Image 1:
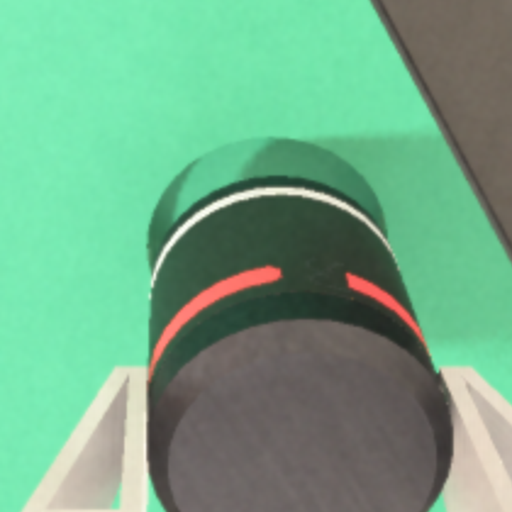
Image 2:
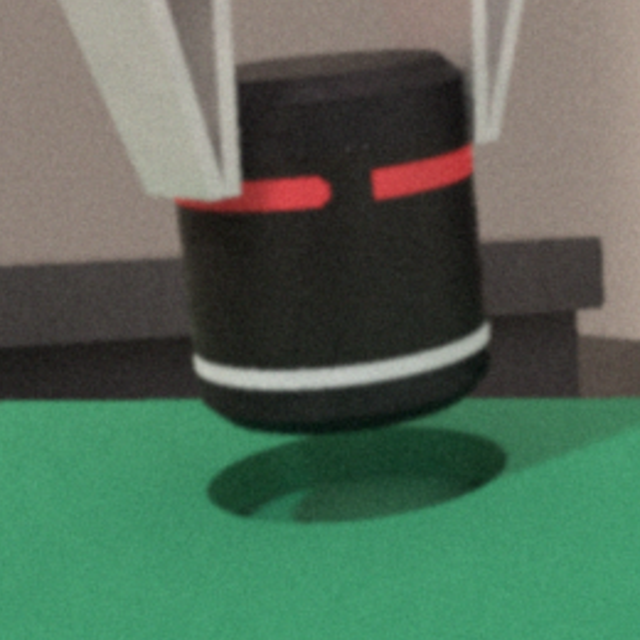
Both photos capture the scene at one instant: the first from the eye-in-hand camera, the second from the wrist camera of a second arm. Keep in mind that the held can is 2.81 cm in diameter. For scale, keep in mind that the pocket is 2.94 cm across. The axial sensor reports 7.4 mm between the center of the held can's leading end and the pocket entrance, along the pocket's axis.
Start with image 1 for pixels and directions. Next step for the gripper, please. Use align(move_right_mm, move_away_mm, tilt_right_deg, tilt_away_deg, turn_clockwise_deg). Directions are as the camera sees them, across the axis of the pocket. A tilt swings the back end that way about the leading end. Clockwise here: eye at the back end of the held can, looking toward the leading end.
align(0.0, 0.2, 0, 0, 0)
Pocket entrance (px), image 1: (267, 246)
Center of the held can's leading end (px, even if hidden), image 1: (272, 277)
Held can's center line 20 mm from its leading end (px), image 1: (288, 382)
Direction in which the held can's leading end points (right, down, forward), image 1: [0.00, -0.34, 0.94]
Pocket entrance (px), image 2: (358, 471)
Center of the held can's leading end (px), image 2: (348, 398)
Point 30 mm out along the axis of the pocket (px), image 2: (325, 168)
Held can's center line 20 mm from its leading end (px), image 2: (326, 195)
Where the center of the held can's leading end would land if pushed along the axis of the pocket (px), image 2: (356, 471)
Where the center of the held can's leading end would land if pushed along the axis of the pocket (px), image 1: (267, 245)
